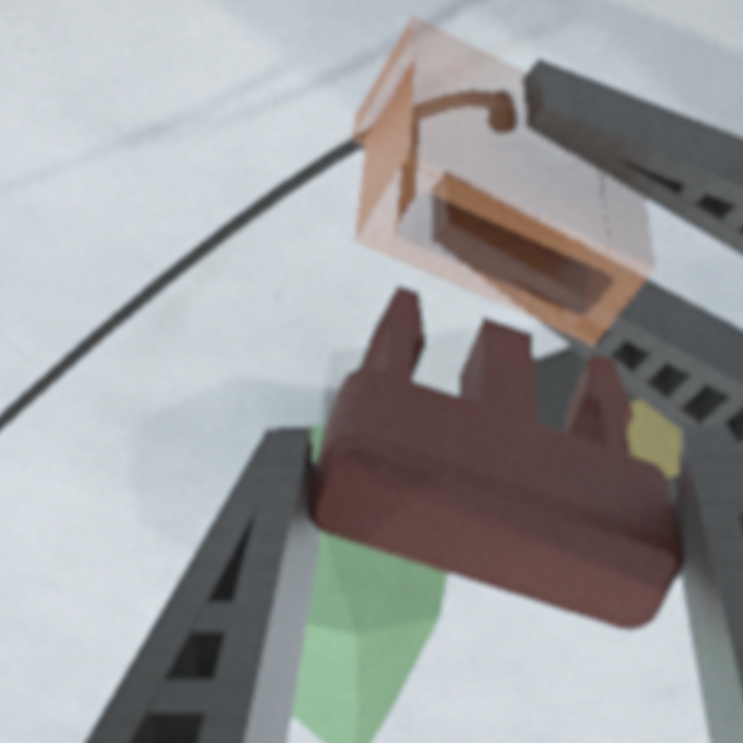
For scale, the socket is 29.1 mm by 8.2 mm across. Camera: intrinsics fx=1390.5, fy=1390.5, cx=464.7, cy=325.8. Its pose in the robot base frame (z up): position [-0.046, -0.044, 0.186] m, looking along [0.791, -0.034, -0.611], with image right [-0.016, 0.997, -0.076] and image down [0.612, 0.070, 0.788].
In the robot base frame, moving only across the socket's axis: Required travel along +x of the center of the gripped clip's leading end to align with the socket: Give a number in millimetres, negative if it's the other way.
8.8
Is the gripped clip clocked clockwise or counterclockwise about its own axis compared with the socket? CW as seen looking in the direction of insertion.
counterclockwise
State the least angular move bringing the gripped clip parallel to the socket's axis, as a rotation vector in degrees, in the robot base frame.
[-1, 17, -1]
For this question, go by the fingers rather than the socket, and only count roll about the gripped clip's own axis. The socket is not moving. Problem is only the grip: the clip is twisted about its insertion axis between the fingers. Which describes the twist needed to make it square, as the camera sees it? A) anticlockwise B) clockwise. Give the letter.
A
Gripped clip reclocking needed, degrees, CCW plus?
+21°
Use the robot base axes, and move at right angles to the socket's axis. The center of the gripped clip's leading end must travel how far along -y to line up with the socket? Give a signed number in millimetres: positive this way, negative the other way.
-2.0
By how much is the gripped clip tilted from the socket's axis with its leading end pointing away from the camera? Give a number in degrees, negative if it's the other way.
17
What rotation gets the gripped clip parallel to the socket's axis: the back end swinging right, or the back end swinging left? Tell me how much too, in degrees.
0 degrees
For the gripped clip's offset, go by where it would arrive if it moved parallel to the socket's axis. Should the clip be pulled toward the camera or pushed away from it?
pushed
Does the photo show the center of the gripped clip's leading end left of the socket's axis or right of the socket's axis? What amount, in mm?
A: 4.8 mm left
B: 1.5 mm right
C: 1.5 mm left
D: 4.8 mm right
C
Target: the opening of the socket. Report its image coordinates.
[506, 256]
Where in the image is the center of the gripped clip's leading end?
[495, 351]
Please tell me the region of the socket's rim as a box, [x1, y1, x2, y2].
[391, 188, 618, 318]
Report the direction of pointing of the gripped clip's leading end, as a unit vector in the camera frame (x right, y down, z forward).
[0.02, -0.41, 0.91]
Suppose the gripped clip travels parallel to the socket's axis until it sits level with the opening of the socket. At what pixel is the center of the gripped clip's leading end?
[493, 199]
